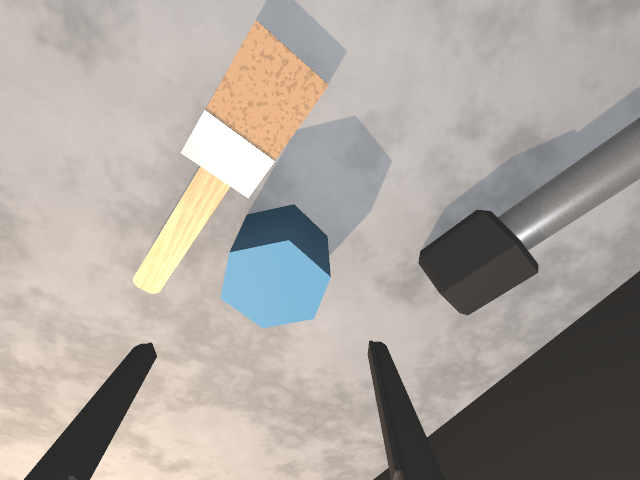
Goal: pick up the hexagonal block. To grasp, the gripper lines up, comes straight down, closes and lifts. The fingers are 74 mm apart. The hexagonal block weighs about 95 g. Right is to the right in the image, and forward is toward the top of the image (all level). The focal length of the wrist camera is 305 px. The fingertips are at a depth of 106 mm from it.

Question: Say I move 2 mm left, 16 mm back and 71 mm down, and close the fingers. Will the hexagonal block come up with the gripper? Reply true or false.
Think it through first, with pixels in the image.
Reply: Open fingertips: (214, 269) and (343, 268)
Their height above the table: 27 mm
Way in: clear.
The fingers overlap it by 18 mm from their tips.
Width at the pads: 56 mm
Once gripped, the pads press on it about 15° from head-on.
Weight: about 95 g
Center of mass: (278, 264), 0 mm horizontally from the middle of where it's gripped
The pads can hold that.
Answer: true

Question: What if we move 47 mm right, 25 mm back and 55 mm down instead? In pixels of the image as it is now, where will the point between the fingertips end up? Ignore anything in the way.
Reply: (367, 298)

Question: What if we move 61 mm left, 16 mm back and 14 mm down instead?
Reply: (120, 350)

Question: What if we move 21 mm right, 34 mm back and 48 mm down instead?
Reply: (320, 320)

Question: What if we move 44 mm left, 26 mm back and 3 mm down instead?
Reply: (157, 390)

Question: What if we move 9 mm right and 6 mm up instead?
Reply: (286, 362)

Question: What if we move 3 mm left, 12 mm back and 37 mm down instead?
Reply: (269, 303)

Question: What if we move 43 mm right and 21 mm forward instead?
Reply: (392, 299)
